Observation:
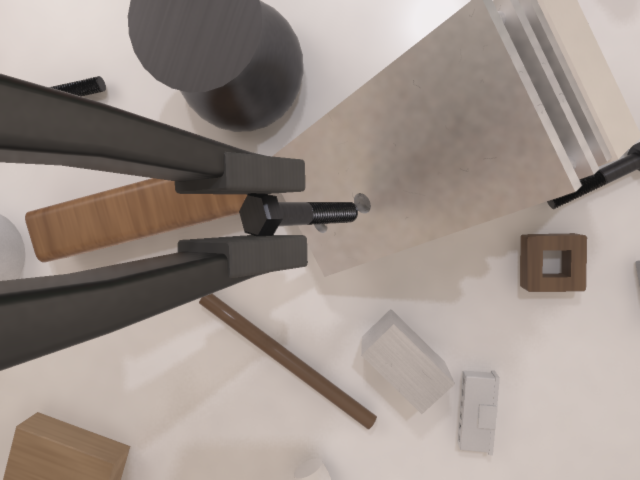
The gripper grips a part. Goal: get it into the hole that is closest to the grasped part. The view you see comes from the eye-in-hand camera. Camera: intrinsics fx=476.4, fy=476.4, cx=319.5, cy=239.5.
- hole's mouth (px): (362, 203)
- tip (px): (350, 212)
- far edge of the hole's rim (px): (355, 207)
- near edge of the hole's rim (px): (369, 199)
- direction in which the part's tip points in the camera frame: [0.65, -0.06, 0.76]
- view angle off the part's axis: 37°
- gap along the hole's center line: 9.4 mm
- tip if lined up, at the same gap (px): (346, 211)
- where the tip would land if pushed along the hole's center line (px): (365, 204)

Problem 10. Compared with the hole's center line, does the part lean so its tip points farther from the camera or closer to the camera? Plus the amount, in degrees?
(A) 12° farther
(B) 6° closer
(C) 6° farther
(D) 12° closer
A

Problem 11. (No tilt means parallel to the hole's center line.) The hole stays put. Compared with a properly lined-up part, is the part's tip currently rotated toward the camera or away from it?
The tip is rotated 12° away from the camera.

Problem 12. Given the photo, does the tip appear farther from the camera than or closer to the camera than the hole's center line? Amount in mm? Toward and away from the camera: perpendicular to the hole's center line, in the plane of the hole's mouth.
1.4 mm closer

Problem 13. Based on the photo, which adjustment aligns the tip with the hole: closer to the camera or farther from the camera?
farther

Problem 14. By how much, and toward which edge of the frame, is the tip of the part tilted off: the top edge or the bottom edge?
16° toward the bottom edge

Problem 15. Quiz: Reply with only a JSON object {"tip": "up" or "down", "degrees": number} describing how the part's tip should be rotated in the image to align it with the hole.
{"tip": "up", "degrees": 16}

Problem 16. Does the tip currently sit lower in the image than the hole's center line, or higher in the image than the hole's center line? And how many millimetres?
0.8 mm lower

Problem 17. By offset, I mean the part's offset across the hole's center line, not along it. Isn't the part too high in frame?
No
